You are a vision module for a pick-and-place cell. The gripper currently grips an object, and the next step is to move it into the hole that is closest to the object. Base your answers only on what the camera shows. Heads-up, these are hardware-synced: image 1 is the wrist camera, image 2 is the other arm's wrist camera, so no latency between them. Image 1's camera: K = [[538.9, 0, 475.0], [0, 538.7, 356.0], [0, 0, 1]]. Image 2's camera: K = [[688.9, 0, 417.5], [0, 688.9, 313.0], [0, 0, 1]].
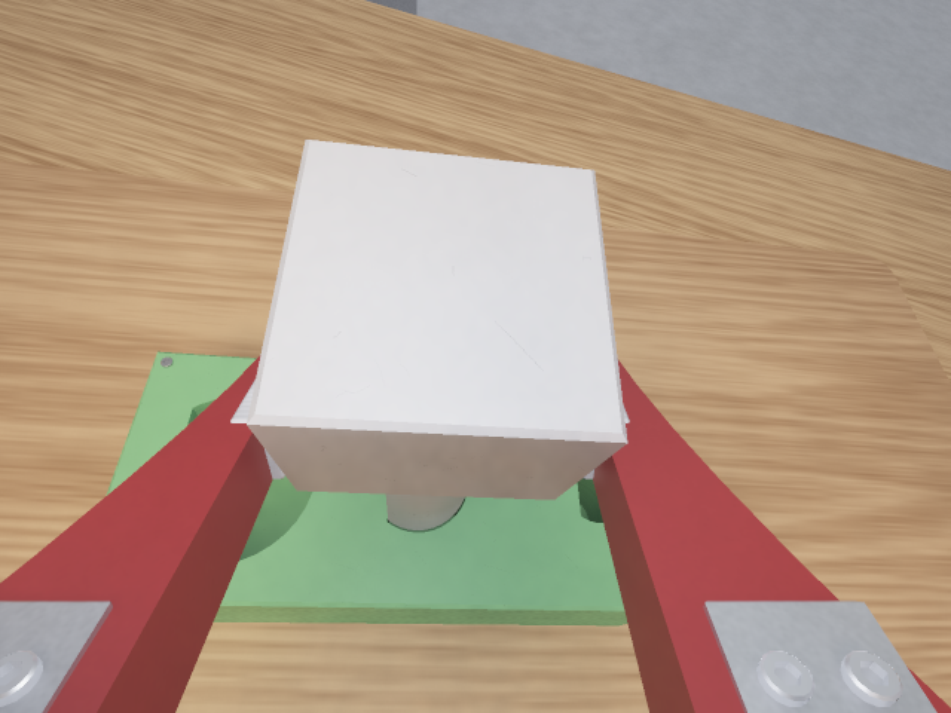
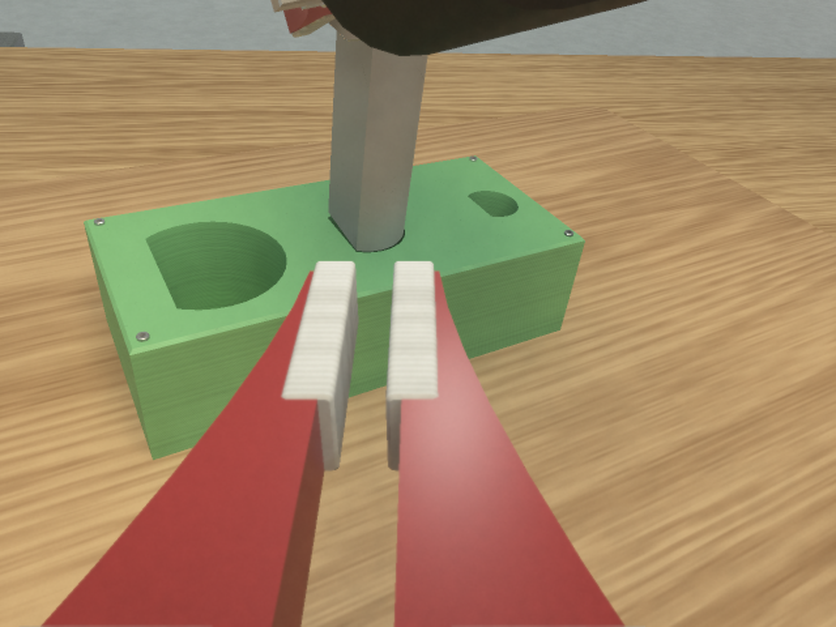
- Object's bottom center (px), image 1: (419, 480)
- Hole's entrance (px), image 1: (419, 482)
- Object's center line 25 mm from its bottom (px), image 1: (421, 461)
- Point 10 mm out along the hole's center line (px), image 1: (420, 473)
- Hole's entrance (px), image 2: (363, 229)
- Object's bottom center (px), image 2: (363, 226)
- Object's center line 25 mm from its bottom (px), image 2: (367, 175)
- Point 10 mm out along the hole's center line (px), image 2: (364, 209)
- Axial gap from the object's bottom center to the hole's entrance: 1.7 mm
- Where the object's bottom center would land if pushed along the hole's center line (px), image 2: (363, 229)
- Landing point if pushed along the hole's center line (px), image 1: (418, 481)
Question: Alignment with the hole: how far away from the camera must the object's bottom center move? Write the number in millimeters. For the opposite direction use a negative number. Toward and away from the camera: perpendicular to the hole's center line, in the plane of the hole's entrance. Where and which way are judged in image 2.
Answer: -0.2
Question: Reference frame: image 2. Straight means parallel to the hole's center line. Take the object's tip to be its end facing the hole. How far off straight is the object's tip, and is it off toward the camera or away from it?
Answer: 5°, away from the camera
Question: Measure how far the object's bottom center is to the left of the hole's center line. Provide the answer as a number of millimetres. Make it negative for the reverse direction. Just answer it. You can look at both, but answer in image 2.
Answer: 0.2
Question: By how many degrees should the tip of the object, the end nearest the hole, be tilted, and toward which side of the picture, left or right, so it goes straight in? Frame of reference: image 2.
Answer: 2° to the right
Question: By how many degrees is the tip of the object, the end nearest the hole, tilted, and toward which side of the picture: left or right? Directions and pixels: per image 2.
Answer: 2° to the left
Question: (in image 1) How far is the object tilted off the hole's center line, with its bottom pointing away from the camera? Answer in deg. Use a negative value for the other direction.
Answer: 5
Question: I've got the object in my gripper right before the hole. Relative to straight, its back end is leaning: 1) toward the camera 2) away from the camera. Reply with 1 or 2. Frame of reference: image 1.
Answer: 1
